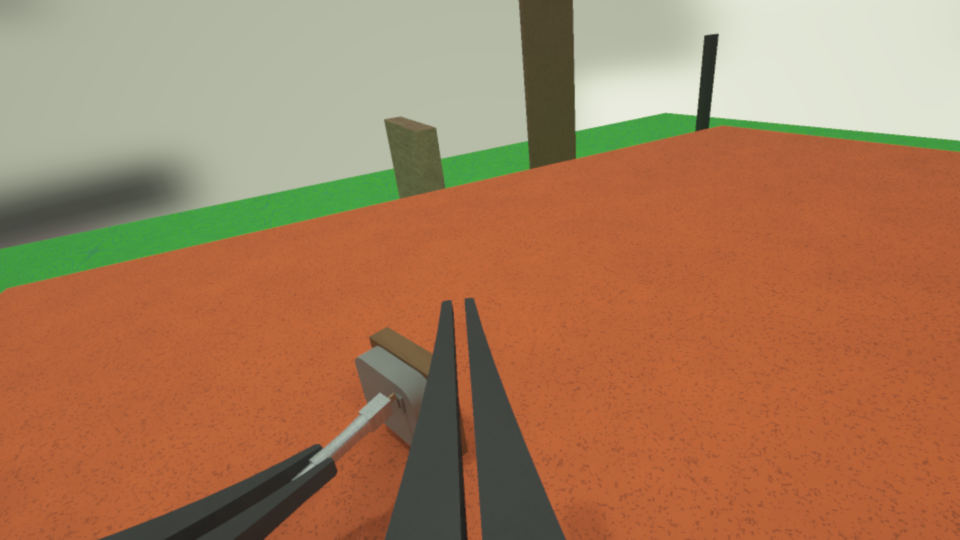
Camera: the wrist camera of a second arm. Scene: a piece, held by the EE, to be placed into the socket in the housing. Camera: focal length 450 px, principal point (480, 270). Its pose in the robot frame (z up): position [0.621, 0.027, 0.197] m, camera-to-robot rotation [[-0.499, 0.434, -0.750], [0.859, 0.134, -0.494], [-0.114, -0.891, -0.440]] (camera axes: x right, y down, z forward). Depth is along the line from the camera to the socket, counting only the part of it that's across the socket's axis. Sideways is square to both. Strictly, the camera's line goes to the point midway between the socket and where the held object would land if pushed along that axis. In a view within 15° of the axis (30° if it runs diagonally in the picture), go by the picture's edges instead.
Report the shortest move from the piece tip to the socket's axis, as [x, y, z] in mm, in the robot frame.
[0.3, 1.1, -4.9]

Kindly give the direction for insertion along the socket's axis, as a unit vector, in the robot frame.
[-0.96, 0.27, 0.00]

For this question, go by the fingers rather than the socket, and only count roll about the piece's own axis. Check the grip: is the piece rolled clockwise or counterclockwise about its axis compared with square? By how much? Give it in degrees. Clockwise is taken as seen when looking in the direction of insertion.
Unclear from this view: somewhere between 54° clockwise and 6° clockwise. I'd look again from closer, or from another side.

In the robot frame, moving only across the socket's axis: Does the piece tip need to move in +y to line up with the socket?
yes

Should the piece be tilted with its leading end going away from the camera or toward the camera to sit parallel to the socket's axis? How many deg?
toward, 4°

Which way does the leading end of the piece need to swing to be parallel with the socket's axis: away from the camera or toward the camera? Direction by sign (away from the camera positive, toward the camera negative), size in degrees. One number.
-4

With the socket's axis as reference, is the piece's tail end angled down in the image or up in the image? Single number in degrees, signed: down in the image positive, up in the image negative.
9

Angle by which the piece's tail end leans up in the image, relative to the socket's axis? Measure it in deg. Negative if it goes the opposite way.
-9

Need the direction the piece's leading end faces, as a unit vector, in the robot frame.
[-0.99, 0.12, 0.06]

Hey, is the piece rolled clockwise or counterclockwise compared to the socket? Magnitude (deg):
Can't tell exactly from this view: probably between 24° clockwise and 24° counterclockwise. A closer look or another angle would help.

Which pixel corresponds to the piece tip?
(395, 395)

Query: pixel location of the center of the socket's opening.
(398, 403)

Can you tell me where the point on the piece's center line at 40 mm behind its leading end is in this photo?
(328, 456)

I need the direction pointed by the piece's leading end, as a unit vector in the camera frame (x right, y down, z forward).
[0.59, -0.47, 0.66]

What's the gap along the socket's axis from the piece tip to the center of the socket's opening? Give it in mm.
0 mm

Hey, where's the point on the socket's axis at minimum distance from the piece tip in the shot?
(398, 404)

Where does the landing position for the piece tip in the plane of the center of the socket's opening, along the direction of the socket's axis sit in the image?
(395, 395)
